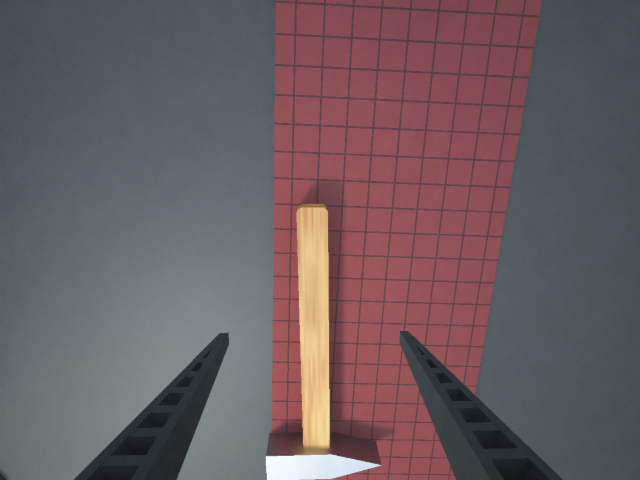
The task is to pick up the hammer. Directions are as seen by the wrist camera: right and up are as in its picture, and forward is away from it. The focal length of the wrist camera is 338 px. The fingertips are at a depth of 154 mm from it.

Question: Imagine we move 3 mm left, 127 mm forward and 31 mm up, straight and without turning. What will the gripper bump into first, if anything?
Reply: Nothing

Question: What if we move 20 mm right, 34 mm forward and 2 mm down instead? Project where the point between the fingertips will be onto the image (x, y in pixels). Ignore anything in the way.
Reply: (351, 324)

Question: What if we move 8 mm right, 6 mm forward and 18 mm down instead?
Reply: (332, 371)
